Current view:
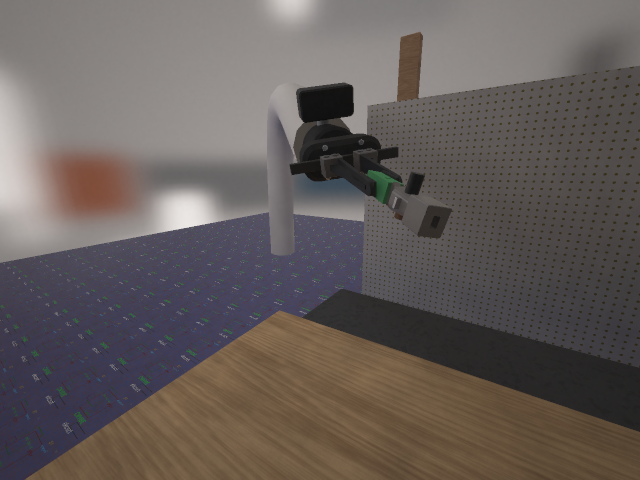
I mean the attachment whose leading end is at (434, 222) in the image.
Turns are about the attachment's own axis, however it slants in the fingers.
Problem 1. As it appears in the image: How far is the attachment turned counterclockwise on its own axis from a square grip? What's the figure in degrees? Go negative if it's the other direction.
-18

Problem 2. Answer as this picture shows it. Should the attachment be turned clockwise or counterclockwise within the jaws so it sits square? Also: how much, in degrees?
counterclockwise, 18 degrees
